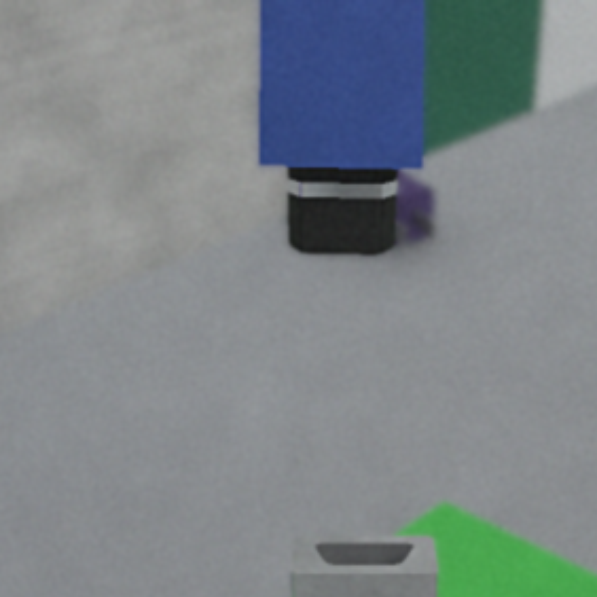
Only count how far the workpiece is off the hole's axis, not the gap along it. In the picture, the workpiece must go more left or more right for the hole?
More right

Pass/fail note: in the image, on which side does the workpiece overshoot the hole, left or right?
Left
